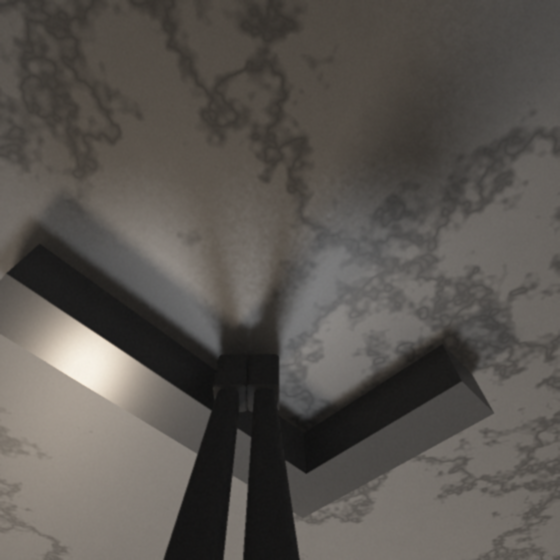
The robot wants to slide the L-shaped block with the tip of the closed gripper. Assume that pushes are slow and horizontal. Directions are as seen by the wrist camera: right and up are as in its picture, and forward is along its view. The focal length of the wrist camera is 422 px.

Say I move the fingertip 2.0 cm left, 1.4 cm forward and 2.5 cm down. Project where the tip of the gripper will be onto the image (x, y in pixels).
(197, 428)

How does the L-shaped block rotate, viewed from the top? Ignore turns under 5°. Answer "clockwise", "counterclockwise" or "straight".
counterclockwise

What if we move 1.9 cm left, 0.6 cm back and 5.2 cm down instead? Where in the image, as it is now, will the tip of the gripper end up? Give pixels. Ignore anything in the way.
(185, 539)
